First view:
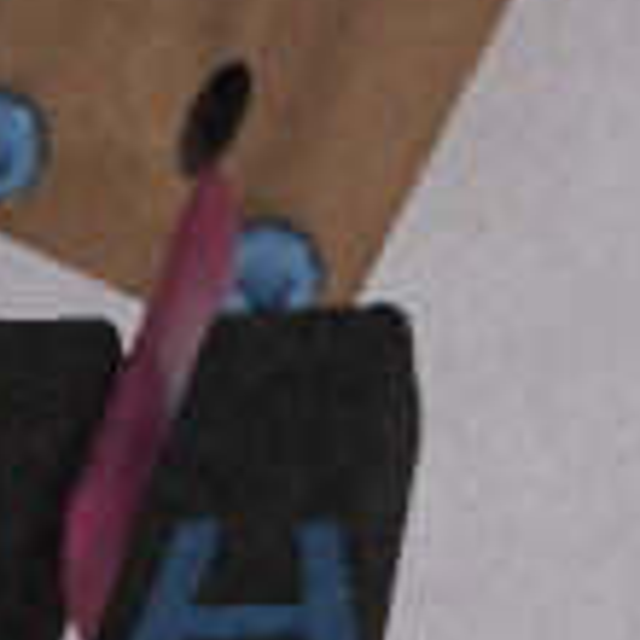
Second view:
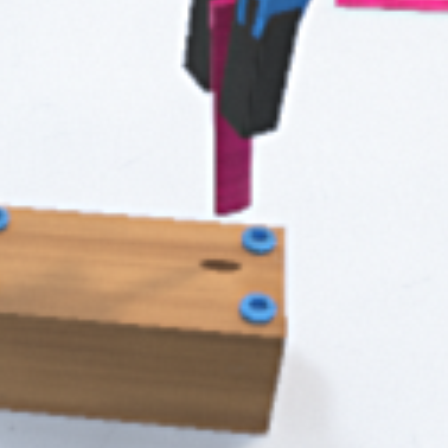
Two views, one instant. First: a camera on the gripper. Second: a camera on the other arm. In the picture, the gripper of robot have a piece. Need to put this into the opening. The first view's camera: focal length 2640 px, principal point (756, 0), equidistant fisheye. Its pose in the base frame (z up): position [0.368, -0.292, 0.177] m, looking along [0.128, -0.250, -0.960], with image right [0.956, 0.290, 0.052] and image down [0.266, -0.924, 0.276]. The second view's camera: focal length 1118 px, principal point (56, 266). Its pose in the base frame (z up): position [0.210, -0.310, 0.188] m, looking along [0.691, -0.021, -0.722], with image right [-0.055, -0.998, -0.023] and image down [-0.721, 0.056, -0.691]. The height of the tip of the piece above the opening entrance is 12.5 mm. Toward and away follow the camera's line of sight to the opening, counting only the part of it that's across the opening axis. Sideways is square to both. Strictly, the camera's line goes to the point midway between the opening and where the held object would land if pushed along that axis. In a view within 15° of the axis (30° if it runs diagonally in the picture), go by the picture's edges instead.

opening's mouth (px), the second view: (220, 265)
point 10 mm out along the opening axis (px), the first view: (187, 178)
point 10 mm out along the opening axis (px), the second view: (225, 228)
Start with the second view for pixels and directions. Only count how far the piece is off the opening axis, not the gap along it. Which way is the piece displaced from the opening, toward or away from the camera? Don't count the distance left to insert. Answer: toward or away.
away
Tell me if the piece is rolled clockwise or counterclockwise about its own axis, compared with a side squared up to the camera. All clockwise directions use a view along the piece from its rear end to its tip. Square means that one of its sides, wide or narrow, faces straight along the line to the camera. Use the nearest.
counterclockwise
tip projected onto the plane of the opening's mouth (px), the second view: (227, 256)
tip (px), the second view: (233, 210)
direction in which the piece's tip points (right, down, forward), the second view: [0.11, 0.70, 0.71]
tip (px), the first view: (214, 233)
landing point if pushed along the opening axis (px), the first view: (244, 156)
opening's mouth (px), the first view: (213, 120)
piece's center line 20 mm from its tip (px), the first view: (173, 353)
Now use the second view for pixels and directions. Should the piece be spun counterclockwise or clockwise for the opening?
Clockwise
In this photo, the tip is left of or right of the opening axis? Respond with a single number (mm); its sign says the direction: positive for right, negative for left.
1.1
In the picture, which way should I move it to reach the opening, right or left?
left
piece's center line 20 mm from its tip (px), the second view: (233, 125)
